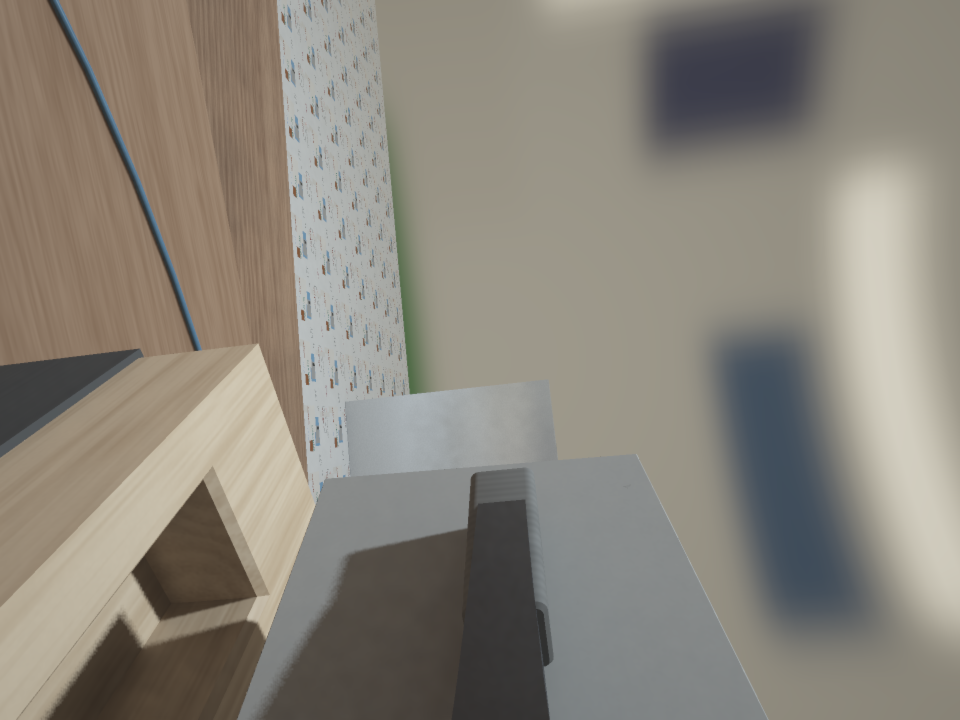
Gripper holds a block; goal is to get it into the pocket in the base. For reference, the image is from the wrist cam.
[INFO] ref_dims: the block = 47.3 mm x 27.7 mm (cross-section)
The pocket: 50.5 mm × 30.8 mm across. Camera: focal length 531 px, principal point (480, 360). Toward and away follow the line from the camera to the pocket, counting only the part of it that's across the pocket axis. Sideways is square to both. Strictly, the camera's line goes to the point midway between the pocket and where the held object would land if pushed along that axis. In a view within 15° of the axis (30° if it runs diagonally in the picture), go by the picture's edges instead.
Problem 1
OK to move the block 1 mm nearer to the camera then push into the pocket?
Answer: Not yet. Tilt the block's tail end 4.8 deg nearer to the camera, pivoting on its leading end. Then make that move, and guide it straight in.
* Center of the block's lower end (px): (306, 650)
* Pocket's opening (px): (168, 664)
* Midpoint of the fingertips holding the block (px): (519, 587)
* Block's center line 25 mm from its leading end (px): (470, 637)
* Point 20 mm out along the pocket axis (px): (293, 655)
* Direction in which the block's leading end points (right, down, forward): [-1.00, 0.08, 0.01]
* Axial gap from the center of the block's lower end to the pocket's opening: 21 mm
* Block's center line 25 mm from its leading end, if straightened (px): (469, 638)
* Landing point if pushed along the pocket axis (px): (174, 659)
